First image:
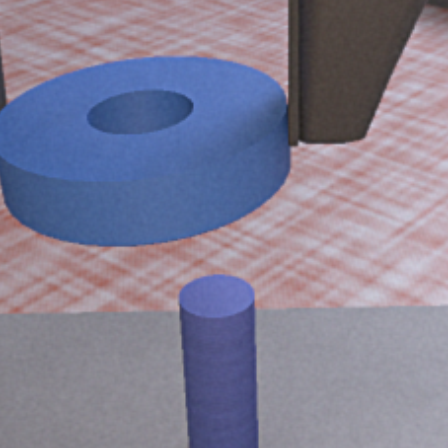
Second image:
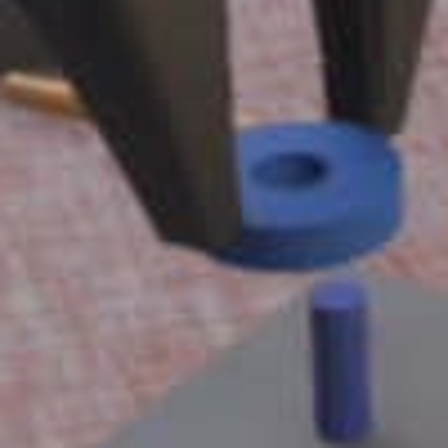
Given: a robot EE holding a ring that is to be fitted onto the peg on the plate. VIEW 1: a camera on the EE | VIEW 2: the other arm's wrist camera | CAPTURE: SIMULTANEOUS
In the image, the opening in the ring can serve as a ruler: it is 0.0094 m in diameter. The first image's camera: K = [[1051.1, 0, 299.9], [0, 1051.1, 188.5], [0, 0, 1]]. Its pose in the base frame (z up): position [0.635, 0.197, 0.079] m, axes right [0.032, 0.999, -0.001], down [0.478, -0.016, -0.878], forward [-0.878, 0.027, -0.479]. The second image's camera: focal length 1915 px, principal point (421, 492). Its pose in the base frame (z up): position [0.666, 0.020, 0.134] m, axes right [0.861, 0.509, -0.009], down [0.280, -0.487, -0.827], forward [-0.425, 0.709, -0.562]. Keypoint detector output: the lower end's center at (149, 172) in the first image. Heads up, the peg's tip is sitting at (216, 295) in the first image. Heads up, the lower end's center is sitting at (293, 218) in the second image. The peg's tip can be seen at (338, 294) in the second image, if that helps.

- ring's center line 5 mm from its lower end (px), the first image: (142, 122)
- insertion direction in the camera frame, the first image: [0.00, 0.88, 0.48]
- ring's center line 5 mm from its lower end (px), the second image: (290, 179)
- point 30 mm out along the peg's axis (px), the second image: (329, 59)
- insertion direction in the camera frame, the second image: [0.01, 0.83, 0.56]
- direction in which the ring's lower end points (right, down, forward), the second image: [0.04, 0.80, 0.60]
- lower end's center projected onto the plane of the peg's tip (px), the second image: (298, 310)
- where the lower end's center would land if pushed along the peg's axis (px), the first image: (158, 284)

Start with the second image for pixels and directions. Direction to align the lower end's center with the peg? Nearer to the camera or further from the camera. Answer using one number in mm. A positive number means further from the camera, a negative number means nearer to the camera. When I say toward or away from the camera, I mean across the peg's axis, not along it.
4

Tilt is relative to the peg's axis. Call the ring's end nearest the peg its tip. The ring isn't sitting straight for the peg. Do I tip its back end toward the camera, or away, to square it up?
Away
